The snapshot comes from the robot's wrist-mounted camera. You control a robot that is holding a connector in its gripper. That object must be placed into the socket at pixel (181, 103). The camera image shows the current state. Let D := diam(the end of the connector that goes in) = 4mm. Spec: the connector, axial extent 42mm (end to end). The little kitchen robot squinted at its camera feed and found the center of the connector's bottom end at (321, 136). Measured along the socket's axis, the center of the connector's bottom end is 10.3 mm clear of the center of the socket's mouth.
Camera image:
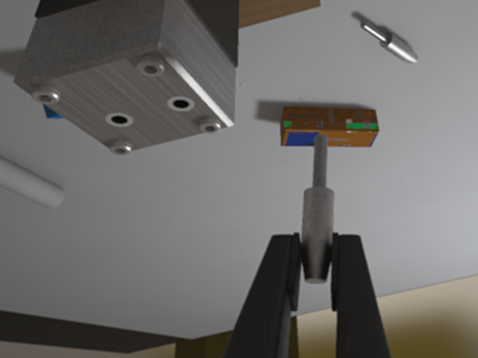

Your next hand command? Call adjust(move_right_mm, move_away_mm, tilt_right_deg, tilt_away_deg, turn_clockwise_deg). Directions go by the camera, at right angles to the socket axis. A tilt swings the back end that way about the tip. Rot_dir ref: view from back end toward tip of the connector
adjust(-40.5, -2.6, 7, -2, 0)
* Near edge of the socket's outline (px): (180, 99)
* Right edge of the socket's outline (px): (189, 103)
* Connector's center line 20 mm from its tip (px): (318, 199)
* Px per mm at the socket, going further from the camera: 2.0
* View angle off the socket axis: 55.2 degrees
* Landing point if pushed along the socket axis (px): (318, 108)
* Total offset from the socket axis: 40.6 mm
